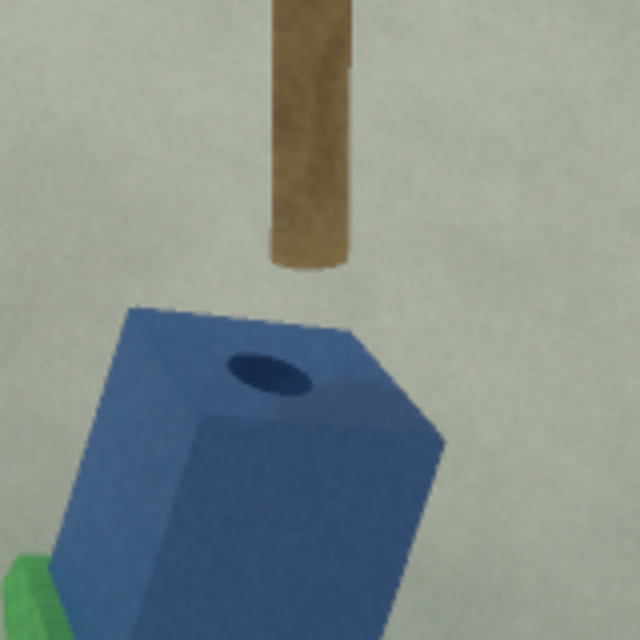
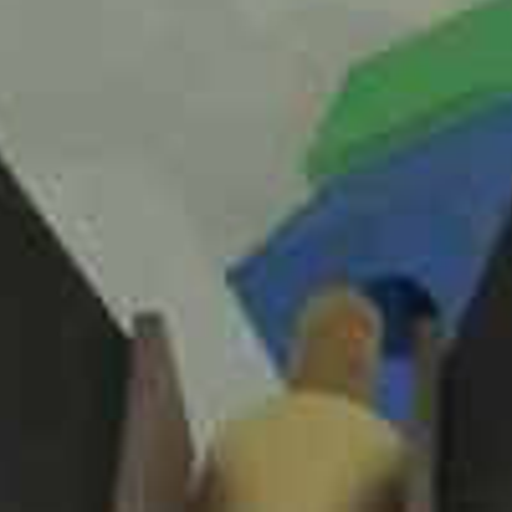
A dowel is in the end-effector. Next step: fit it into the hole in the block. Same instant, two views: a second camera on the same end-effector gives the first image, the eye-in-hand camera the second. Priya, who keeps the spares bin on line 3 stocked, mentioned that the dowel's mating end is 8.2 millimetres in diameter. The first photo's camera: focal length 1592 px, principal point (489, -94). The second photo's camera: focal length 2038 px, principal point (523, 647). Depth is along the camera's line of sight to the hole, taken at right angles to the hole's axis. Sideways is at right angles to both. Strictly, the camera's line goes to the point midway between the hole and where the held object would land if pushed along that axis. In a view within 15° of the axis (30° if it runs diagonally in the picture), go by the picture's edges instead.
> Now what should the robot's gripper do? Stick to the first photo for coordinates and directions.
Swing the dowel's rear end 17° right, pivoting on its leading end. Move the dowel 5.2 mm away from the camera. Then slide it straight in.
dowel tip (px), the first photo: (310, 258)
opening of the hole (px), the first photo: (270, 374)
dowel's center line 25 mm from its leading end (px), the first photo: (312, 24)
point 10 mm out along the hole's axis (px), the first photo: (297, 289)
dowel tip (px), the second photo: (341, 327)
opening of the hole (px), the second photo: (398, 317)
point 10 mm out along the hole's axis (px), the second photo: (365, 354)
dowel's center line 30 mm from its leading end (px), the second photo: (315, 470)
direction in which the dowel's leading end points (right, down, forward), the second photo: [0.00, -0.55, 0.84]
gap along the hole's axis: 15.3 mm
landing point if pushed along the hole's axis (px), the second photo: (393, 272)
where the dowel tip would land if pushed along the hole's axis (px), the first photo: (267, 393)

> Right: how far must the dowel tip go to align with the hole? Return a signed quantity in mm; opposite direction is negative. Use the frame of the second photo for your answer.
+3.6

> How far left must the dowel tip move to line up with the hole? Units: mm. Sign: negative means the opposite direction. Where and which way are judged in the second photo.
-3.6
